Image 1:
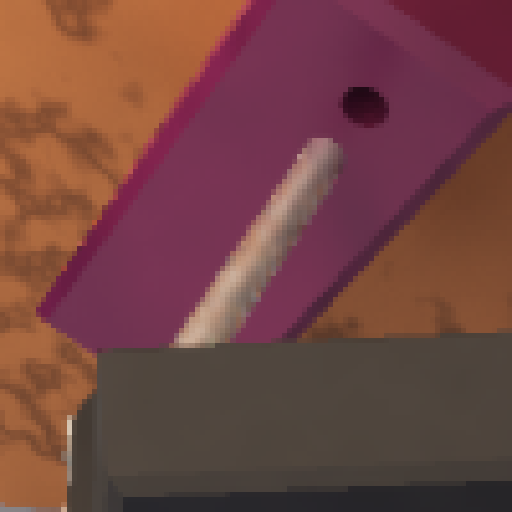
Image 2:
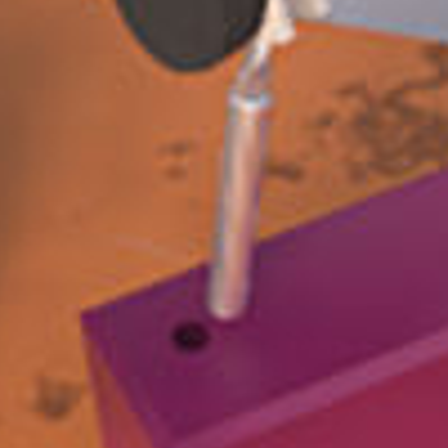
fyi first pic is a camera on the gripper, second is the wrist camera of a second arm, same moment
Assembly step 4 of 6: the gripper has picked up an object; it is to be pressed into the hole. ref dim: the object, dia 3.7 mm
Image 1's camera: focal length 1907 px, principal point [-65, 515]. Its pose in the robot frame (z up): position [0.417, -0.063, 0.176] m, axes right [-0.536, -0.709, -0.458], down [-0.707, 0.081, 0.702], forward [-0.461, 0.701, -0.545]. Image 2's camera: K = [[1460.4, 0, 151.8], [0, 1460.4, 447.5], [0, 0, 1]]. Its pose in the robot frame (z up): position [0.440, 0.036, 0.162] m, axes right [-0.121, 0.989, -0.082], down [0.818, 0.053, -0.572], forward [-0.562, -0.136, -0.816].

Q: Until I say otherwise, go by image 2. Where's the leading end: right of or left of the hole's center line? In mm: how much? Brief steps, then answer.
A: Leading end at [226, 306], hole at [191, 336]
Gap along the axis ≈ 2.7 mm
Pushed straight in, it lands at [227, 324]
Its miss has a component of 36.7 px right
Scale that way ≈ 10.13 px/mm
Offset = 36.7 / 10.13 = 3.6 mm
So: Right, 3.6 mm

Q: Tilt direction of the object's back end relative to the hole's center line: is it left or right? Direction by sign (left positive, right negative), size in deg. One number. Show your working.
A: Leading end at [226, 306]
20 mm back along its center line: [244, 151]
If it were straight, that would be at [216, 155]
The difference has a component of 27.8 px right
At about 11.6 px/mm, that's 27.8 / 11.6 = 2.4 mm
Its back end leans asin(2.4 / 20) = 7° that way, so its leading end points left
So: -7

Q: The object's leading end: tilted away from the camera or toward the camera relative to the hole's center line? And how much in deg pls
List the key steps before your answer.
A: If it were straight, the object would be seen about 41° from end-on
It's seen about 42° from end-on
Its back end leans 42 - 41 = 1° away from the camera, so its leading end points toward the camera
So: Toward, 1°

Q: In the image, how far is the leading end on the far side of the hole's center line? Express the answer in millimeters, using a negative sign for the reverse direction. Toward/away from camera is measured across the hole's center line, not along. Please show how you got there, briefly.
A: Image 2: leading end at [226, 306], hole at [191, 336]
Image 1: leading end at [327, 152], hole at [364, 107]
Let g be the gap along the axis, d the offset away from image 2's camera, and s the offset to the right in image 2
s ≈ 3.6 mm
In image 2 it looks 2.5 mm out along the axis: 0.64 g + 0.77 d - 0.02 s = 2.5
In image 1 it looks -0.8 mm across the axis (right is positive): 0.86 d - 0.5 s = -0.8
Solving: g = 2.6 mm, d = 1.2 mm
So: 1.2
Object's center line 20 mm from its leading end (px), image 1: [218, 317]
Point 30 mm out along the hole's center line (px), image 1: [227, 346]
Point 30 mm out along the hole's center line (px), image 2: [169, 103]
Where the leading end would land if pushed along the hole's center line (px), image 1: [338, 133]

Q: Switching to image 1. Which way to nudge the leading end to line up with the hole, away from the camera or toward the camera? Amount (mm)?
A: Toward, 3.7 mm

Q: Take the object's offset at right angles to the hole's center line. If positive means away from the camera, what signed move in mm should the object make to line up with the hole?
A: -3.7 mm
